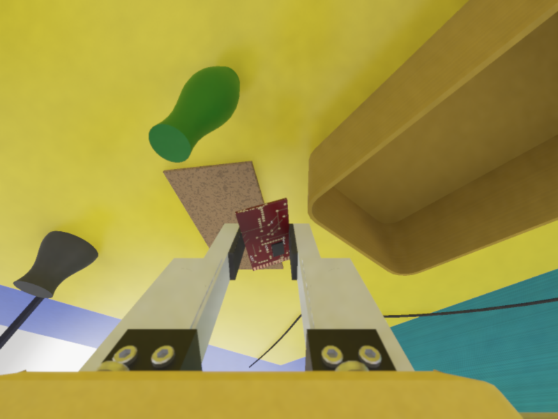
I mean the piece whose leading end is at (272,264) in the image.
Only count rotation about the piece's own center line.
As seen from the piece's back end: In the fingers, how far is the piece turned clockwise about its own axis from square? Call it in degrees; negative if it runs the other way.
-18
